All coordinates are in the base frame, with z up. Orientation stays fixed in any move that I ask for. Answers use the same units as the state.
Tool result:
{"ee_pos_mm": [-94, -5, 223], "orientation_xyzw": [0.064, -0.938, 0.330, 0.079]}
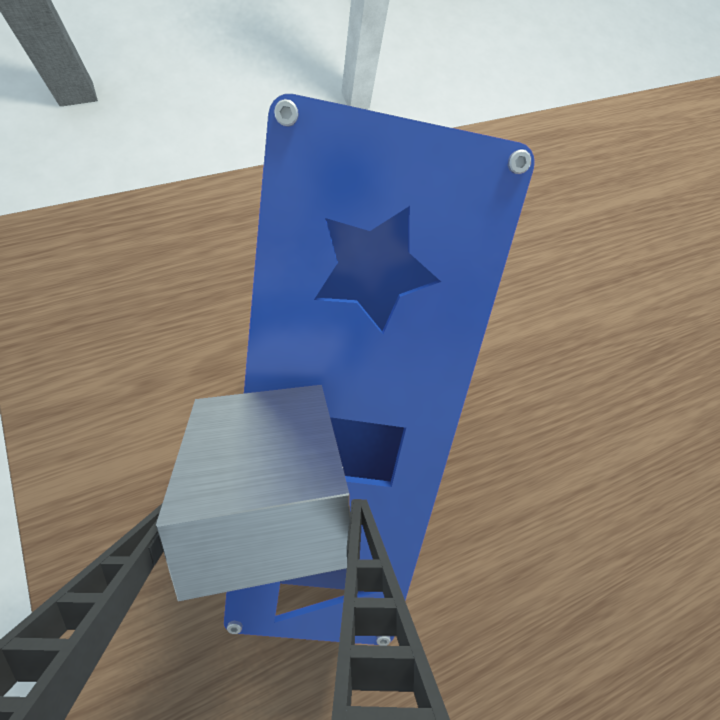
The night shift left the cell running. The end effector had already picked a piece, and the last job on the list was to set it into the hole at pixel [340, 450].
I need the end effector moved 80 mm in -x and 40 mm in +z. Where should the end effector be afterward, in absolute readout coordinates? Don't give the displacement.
[-174, -5, 263]

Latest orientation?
[0.064, -0.938, 0.330, 0.079]
